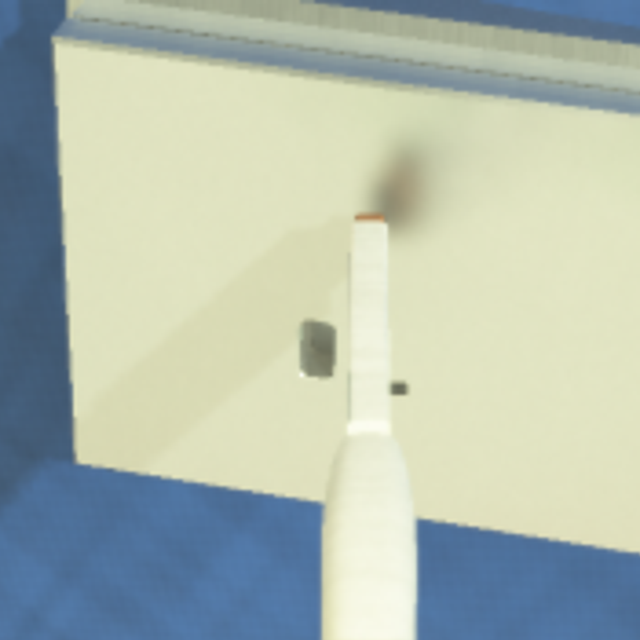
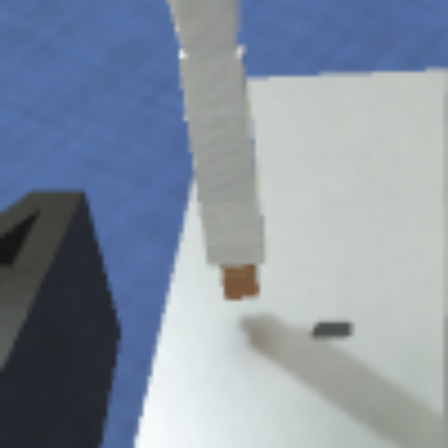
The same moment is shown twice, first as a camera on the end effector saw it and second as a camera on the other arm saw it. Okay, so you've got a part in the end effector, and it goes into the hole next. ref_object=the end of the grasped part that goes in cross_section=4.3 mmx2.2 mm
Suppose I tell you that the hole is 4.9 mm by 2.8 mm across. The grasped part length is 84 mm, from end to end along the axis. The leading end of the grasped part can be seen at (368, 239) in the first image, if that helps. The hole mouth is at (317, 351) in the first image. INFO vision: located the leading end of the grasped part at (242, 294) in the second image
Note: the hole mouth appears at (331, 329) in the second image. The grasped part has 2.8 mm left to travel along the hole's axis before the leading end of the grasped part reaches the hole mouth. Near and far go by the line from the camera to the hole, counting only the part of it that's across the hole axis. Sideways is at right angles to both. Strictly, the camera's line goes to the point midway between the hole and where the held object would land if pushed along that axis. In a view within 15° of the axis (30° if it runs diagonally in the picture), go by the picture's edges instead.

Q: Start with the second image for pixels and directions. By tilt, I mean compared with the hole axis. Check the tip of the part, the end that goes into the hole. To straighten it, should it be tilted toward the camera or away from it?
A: Away from it
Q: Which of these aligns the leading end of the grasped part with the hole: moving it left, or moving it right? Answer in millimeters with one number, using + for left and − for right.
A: -10.3
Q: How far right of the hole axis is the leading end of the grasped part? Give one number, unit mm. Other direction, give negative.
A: -10.3
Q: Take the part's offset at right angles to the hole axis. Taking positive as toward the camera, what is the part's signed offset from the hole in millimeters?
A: -6.4 mm
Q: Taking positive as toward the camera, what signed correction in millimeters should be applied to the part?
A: +6.4 mm
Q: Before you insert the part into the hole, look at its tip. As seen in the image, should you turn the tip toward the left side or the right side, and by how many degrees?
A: The right side, 3 degrees
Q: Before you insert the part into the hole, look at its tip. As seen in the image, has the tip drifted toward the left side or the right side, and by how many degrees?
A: The left side, 3 degrees
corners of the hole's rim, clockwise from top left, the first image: (301, 320), (335, 325), (332, 381), (299, 375)
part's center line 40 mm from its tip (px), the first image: (368, 535)
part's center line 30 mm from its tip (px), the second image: (214, 76)
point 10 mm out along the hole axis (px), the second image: (323, 270)
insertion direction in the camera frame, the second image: [0.04, 0.77, 0.64]
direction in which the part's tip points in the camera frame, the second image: [0.03, 0.88, 0.48]
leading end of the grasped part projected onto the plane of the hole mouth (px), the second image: (245, 310)
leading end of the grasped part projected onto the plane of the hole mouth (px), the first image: (375, 224)
